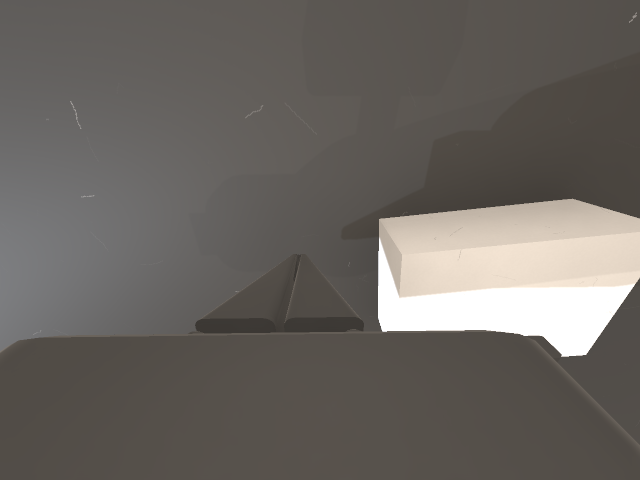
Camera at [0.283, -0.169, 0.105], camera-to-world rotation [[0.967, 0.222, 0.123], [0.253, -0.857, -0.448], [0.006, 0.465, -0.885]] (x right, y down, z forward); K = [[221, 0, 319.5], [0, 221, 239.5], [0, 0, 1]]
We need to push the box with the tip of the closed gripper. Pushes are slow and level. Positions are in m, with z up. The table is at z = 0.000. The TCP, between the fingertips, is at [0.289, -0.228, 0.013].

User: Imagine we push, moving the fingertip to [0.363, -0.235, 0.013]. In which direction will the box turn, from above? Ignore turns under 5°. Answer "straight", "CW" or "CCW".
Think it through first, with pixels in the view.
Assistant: The push goes from [299, 259] to [429, 298].
In the view, it goes mostly right.
The center of mass is at [481, 285]. Projected to the push's height, it's at [475, 280].
The push's line passes below the center of mass.
Pushing right, below the center of mass, turns it counterclockwise.
Answer: CCW
